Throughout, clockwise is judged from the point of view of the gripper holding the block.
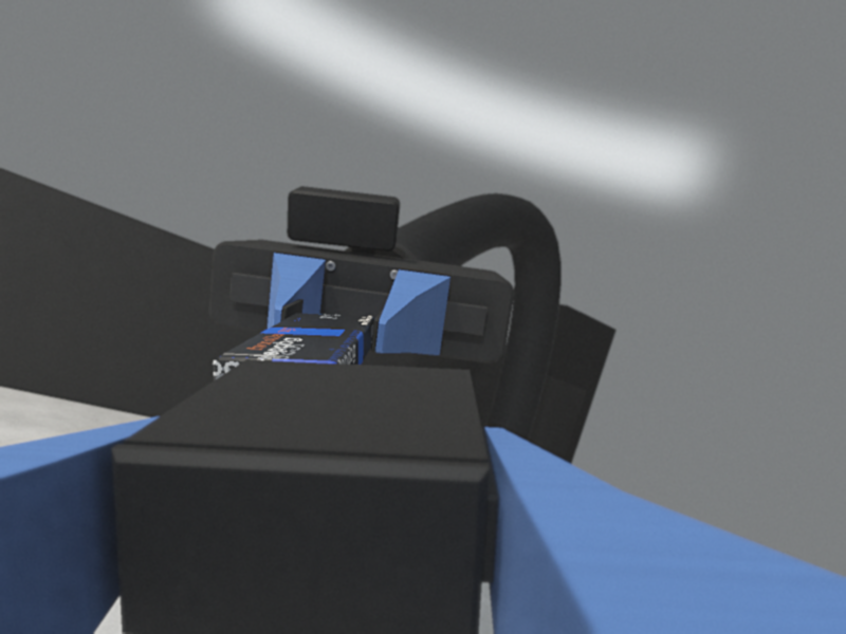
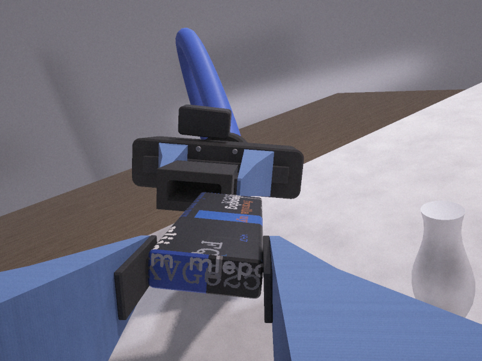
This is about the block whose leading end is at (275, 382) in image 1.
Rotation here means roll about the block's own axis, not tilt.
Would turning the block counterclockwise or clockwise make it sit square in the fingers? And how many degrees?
Counterclockwise, 5.8°
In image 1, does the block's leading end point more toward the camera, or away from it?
Toward
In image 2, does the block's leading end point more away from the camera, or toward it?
Away
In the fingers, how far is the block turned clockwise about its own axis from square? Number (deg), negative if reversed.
+5.8
